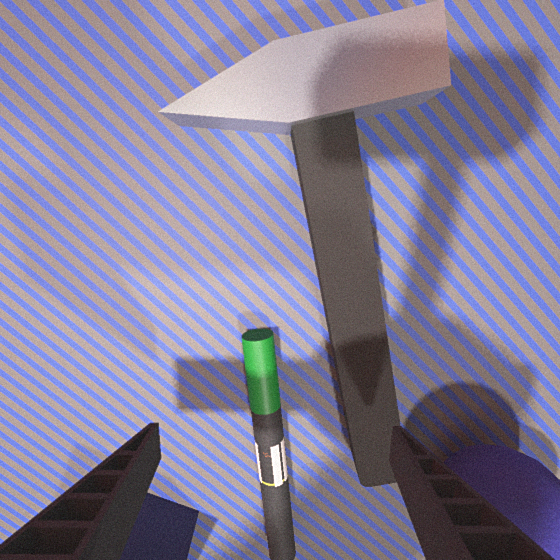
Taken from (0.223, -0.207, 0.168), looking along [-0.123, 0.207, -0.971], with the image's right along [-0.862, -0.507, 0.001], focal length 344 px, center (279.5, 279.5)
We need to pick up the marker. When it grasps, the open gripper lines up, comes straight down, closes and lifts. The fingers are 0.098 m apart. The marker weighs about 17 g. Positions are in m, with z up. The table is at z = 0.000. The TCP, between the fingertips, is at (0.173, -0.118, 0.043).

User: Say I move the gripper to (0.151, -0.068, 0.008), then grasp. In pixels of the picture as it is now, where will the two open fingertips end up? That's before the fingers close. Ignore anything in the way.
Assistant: (177, 480) and (352, 483)

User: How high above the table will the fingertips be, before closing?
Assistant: 0.008 m

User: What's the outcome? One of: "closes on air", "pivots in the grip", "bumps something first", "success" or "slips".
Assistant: success

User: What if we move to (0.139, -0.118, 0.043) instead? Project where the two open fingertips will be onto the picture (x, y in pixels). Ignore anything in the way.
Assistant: (229, 473) and (453, 476)

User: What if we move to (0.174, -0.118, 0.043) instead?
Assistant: (158, 439) and (389, 442)

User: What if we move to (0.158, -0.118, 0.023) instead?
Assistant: (200, 425) and (402, 428)

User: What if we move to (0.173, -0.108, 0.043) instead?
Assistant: (150, 457) and (377, 460)

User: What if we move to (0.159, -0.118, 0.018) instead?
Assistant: (201, 418) and (398, 421)

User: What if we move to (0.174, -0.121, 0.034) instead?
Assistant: (167, 421) and (386, 424)
